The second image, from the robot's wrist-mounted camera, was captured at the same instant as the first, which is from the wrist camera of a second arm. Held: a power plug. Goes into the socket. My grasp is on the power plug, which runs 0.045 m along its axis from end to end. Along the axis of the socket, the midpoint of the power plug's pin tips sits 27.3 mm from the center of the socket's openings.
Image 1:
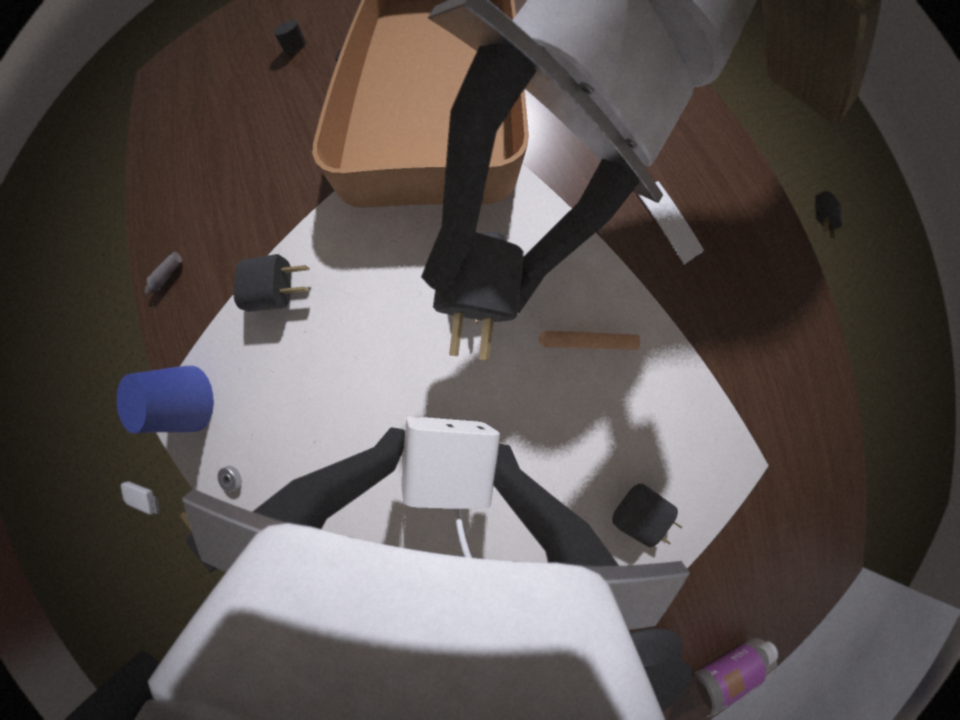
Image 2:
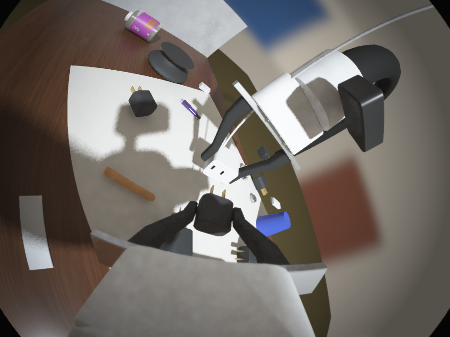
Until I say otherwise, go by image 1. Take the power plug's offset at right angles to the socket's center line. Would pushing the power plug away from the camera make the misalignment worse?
No
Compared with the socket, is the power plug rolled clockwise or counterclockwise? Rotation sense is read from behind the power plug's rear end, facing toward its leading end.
counterclockwise
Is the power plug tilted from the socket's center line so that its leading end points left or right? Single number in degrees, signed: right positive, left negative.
-1
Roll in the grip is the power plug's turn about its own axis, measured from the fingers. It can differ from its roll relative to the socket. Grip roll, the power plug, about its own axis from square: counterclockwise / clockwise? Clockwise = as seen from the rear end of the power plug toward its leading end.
clockwise
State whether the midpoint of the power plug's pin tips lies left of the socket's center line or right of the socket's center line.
left
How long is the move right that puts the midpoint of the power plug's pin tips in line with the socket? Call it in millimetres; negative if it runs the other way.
1.6
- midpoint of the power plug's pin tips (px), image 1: (468, 358)
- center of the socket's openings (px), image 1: (465, 426)
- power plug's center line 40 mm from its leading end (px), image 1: (481, 257)
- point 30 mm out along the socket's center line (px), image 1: (473, 351)
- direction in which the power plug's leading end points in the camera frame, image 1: [-0.12, 0.99, -0.02]
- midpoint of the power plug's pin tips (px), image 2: (218, 188)
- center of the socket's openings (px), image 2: (217, 170)
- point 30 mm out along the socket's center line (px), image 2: (213, 191)
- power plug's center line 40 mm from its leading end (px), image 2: (212, 224)
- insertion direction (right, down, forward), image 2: [0.10, -0.71, 0.70]
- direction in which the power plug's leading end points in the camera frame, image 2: [0.10, -0.69, 0.71]
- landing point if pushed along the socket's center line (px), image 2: (221, 169)
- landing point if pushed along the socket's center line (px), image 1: (461, 428)
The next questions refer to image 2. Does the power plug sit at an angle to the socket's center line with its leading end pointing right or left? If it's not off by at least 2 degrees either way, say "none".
none
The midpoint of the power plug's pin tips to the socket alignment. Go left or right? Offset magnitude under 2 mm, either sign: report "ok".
left
